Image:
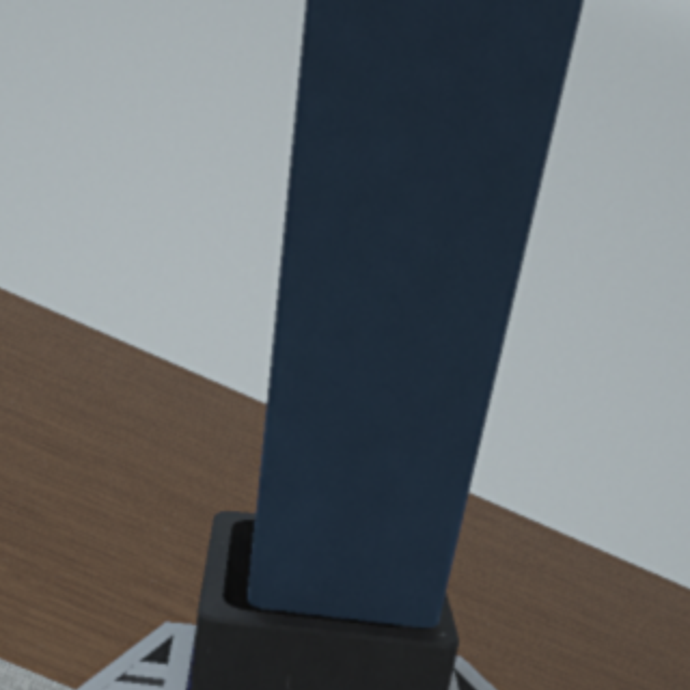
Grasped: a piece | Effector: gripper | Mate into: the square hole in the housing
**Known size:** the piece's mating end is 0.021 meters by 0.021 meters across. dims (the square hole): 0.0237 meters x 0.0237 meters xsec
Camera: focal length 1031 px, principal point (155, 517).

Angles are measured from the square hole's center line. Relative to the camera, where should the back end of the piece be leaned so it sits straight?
Away from the camera
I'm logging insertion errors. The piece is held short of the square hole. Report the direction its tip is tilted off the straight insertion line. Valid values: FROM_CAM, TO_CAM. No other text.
FROM_CAM
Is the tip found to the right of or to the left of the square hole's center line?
Right
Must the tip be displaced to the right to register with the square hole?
No
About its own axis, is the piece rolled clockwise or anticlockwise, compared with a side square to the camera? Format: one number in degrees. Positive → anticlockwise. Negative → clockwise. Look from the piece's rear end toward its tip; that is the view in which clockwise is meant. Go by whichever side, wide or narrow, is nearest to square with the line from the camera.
5
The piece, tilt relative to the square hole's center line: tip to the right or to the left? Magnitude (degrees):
0°
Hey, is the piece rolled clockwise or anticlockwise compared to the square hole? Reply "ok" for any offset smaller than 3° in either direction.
ok
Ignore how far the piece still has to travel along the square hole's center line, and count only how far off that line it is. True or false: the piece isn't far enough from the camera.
True
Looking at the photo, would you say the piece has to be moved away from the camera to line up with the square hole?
Yes
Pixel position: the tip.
(342, 566)
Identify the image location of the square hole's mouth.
(324, 569)
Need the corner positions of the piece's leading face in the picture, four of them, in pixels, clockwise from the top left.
(265, 512), (422, 529), (431, 629), (253, 607)
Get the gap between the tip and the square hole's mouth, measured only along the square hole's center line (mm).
1.7
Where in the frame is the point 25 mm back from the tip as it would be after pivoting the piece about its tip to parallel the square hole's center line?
(374, 362)
